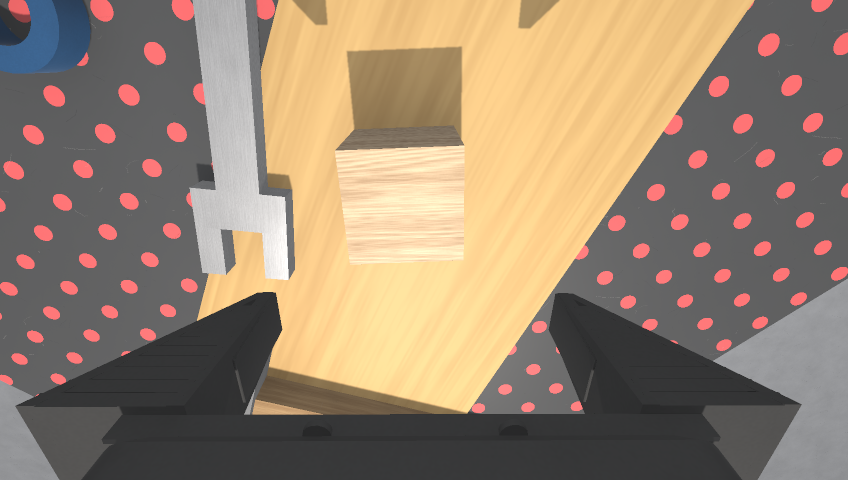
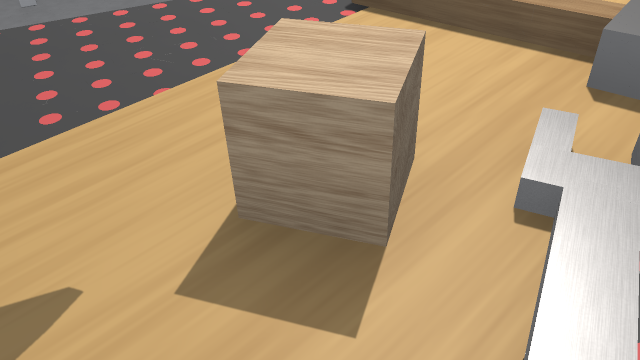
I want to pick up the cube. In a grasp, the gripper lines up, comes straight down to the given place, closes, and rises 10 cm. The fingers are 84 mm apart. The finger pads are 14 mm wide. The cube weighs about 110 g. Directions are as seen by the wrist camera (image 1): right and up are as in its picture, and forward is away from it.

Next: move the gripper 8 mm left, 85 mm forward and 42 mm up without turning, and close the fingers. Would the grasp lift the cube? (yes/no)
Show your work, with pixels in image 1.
Open fingertips: (323, 200) and (483, 202)
Their height above the table: 34 mm
Way in: clear.
The fingers overlap it by 23 mm from their tips.
Width at the pads: 56 mm
Once gripped, the pads press on it head-on.
Weight: about 110 g
Center of mass: (405, 190), 4 mm horizontally from the middle of where it's gripped
The pads can hold that.
Answer: yes
